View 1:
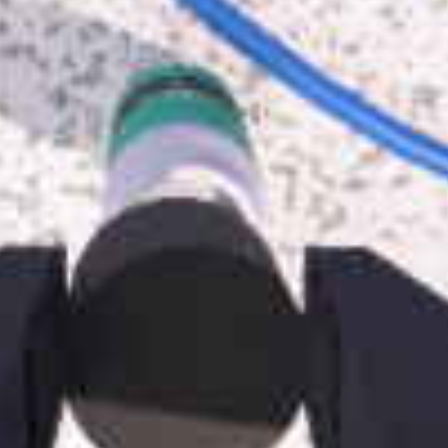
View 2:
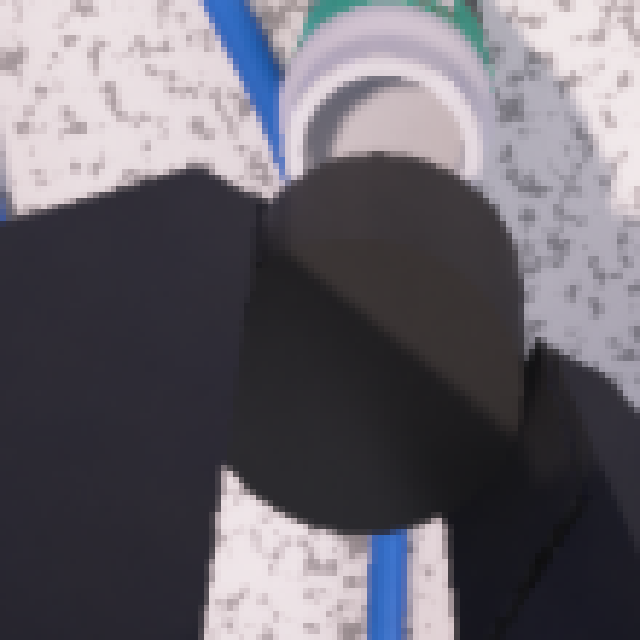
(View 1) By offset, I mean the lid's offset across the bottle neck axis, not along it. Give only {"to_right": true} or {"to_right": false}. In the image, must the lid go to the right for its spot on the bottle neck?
{"to_right": true}
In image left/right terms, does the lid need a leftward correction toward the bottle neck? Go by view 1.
No
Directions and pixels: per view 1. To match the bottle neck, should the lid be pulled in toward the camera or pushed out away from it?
Pushed out
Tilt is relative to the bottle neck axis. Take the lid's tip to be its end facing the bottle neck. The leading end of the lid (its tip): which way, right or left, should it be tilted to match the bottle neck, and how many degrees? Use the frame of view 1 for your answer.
Right, 3°
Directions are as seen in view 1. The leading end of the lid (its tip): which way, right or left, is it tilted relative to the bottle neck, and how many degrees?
Left, 3°
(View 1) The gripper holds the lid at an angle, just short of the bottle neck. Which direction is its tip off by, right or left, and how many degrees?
Left, 3 degrees
